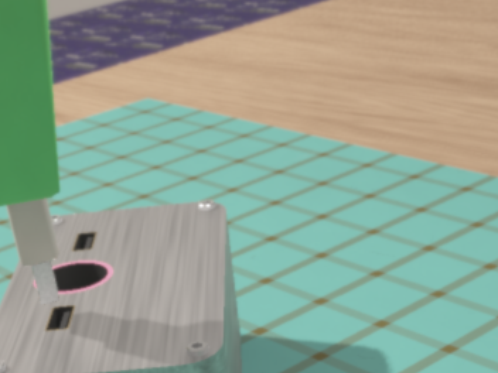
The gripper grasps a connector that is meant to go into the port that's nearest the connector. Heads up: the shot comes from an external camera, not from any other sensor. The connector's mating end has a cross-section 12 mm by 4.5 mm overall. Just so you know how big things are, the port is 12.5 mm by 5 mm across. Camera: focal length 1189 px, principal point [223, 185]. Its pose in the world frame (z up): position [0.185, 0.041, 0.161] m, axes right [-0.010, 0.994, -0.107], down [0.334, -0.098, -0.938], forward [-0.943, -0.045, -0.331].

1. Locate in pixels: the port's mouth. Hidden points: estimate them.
[60, 317]
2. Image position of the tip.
[46, 289]
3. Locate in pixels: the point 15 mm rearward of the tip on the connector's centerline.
[34, 236]
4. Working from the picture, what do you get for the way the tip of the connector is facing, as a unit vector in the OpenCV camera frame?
[0.12, 0.85, 0.51]
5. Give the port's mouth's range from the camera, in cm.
28.6 cm
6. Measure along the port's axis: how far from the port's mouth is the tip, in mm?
7.7 mm
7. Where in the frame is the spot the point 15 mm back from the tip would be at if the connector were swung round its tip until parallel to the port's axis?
[36, 230]
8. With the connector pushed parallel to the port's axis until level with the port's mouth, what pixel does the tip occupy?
[52, 318]
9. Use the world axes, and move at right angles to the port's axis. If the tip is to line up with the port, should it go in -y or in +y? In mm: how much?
2.0 mm +y
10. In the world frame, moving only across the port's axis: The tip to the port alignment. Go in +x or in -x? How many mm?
0.1 mm +x
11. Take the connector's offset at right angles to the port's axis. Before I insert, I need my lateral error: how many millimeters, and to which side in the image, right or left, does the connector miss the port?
2.0 mm, left
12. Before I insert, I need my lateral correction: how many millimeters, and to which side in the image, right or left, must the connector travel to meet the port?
2.0 mm, right
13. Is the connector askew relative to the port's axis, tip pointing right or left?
right
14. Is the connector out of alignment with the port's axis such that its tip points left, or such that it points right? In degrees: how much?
2.9 degrees right
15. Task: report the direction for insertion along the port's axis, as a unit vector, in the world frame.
[0.00, 0.00, -1.00]
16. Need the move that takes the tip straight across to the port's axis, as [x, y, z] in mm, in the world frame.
[0.1, 2.0, 0.0]
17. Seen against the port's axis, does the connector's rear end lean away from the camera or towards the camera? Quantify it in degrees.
11.0 degrees towards
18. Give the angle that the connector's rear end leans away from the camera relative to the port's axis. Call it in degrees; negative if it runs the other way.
-11.0
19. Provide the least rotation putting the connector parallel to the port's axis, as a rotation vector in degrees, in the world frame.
[-1, -11, 0]
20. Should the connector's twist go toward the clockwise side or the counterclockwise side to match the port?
clockwise
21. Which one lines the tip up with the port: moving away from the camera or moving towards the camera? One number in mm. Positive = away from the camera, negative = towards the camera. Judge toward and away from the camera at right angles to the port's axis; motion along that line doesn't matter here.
-0.5
